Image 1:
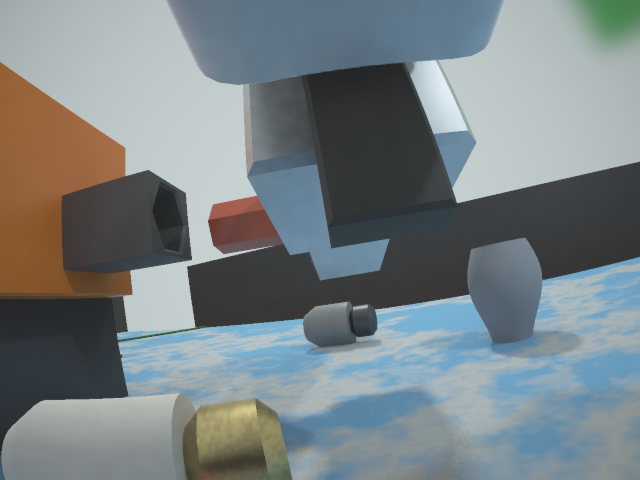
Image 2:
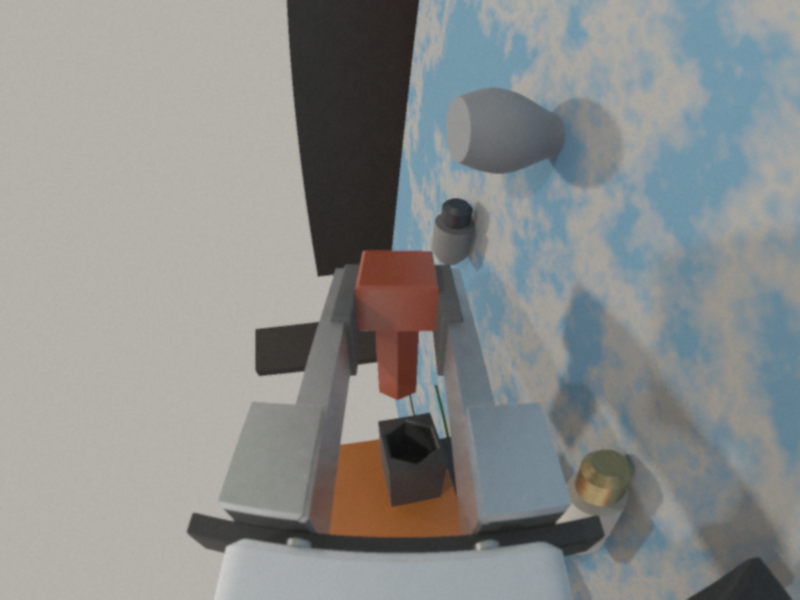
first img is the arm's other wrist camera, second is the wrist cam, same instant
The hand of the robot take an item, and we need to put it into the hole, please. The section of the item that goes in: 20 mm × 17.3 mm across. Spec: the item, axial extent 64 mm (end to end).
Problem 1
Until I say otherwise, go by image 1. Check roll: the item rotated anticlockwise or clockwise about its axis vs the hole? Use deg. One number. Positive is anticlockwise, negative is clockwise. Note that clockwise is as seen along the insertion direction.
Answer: -12
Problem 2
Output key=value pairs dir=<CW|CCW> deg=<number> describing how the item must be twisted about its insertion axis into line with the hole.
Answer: dir=CCW deg=12
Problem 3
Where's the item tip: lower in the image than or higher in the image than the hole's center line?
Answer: lower
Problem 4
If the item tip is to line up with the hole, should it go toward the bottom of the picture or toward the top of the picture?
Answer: up
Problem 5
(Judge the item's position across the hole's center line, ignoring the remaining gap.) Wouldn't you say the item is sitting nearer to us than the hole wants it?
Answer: No
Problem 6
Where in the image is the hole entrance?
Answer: (171, 218)
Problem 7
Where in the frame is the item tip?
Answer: (216, 229)
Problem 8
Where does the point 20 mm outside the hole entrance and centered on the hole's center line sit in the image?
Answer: (229, 207)
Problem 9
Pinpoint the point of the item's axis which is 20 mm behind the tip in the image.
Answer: (265, 220)
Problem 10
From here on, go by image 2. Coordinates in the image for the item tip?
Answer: (397, 385)
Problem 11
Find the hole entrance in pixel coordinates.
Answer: (411, 441)
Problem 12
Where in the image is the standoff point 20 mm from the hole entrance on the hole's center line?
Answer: (412, 413)
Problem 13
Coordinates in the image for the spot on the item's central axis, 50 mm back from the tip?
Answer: (397, 297)
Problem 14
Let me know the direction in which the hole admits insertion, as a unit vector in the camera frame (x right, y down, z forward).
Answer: [0.00, 0.84, 0.54]
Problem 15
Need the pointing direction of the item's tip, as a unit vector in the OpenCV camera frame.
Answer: [0.00, 0.83, 0.56]
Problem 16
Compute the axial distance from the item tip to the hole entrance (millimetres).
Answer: 5.5 mm
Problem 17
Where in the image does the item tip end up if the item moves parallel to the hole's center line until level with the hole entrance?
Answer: (397, 392)
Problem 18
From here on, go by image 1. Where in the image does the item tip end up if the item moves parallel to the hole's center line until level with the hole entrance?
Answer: (203, 232)
